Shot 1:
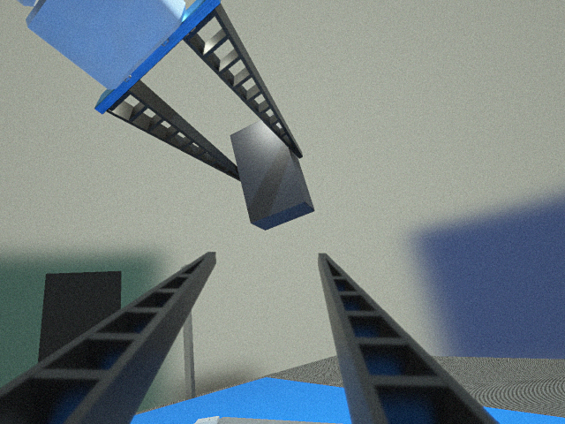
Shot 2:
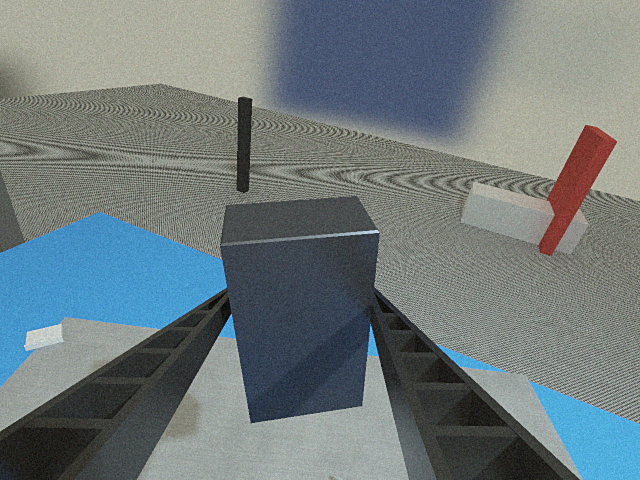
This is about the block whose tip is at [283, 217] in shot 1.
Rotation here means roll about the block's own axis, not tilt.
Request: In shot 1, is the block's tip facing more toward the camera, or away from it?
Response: Toward
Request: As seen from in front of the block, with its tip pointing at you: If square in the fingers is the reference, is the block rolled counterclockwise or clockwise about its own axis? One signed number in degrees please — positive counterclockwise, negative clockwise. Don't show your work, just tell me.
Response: -10.5
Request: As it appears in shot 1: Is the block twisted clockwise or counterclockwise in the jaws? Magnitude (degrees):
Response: 10.5° clockwise
